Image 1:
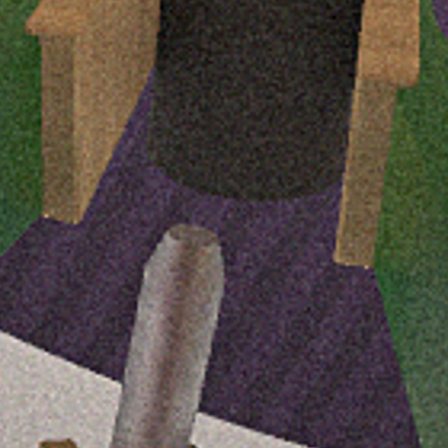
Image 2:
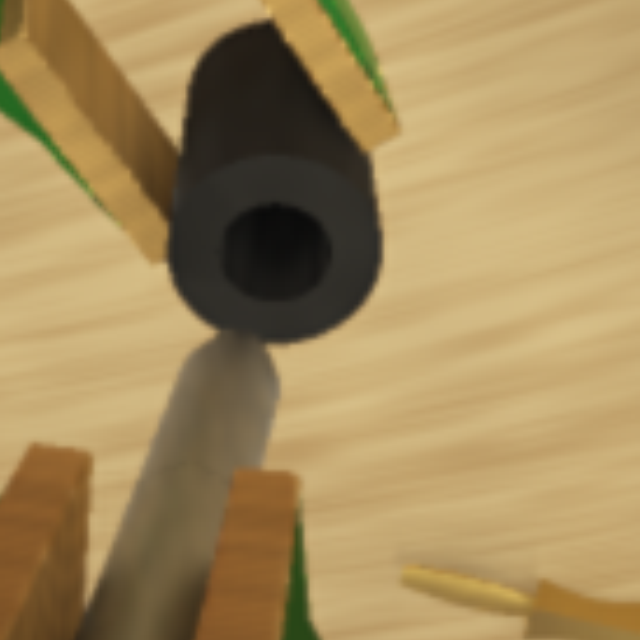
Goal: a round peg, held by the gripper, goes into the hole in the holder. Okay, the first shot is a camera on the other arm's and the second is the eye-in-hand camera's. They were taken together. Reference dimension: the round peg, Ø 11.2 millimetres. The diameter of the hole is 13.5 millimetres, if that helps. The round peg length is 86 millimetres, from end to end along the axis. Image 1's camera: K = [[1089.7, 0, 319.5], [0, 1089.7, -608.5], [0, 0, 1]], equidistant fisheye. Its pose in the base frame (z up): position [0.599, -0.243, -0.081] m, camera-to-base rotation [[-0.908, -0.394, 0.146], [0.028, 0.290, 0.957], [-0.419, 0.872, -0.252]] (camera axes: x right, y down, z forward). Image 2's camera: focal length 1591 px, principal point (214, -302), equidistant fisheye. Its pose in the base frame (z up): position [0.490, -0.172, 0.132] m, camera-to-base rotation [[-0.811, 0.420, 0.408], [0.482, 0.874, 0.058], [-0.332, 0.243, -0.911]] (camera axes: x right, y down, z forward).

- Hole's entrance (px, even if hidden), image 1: (244, 155)
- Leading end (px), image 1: (193, 235)
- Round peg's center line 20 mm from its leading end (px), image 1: (170, 346)
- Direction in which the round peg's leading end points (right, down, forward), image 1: [0.18, -0.92, 0.35]
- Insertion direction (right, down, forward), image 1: [0.11, -0.97, 0.23]
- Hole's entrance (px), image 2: (274, 253)
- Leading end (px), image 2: (238, 356)
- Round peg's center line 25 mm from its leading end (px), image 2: (201, 471)
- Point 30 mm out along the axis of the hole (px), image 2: (274, 389)
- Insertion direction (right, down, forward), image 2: [0.03, -0.15, 0.99]
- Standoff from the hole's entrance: 16 mm
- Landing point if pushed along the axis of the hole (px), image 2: (240, 288)
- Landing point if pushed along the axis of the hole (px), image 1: (203, 142)

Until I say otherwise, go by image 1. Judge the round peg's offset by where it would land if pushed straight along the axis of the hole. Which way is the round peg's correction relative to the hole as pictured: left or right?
Right

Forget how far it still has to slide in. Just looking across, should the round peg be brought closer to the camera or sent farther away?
closer

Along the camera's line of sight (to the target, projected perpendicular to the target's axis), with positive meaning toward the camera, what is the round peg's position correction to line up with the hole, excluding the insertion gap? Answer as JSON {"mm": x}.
{"mm": 3}

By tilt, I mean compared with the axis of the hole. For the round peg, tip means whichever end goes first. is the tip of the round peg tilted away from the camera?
yes

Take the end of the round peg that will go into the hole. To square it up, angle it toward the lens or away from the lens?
Toward the lens

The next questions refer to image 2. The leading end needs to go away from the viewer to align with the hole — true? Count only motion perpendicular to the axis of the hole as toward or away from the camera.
No

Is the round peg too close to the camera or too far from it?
Too far
